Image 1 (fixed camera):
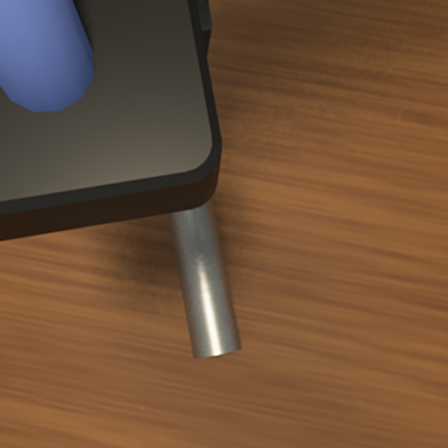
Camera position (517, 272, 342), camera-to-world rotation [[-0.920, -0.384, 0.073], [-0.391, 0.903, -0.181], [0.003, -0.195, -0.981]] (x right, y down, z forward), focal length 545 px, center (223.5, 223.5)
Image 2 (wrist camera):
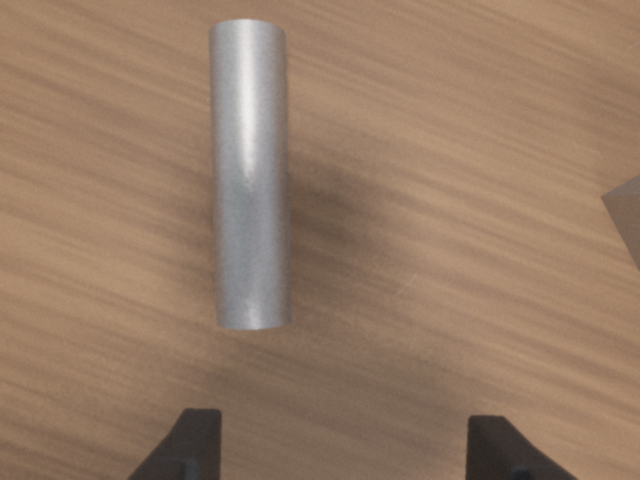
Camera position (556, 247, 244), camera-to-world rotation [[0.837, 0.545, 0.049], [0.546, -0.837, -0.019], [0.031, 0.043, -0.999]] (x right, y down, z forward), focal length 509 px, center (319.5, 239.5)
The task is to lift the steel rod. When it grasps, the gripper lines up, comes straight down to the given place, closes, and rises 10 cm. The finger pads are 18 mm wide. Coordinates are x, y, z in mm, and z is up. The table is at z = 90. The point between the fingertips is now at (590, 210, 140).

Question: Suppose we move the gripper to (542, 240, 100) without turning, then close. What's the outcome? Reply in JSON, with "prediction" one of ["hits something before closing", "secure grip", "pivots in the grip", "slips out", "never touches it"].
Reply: {"prediction": "secure grip"}
